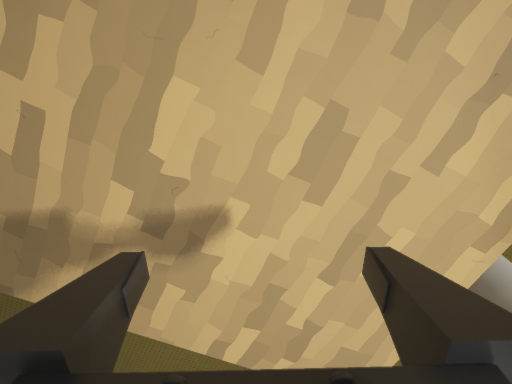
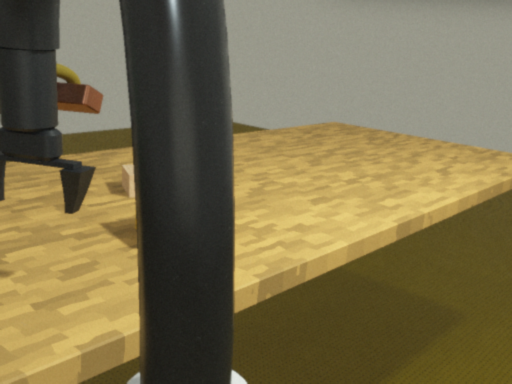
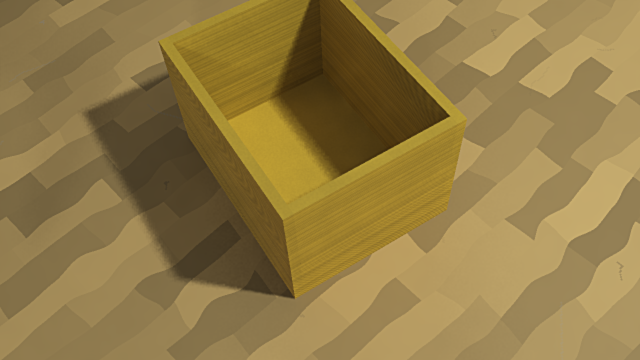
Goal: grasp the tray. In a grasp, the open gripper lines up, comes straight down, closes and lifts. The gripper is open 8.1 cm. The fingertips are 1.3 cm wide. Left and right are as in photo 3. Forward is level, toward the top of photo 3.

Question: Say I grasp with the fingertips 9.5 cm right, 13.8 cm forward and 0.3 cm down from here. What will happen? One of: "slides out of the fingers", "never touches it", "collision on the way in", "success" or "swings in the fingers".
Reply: never touches it
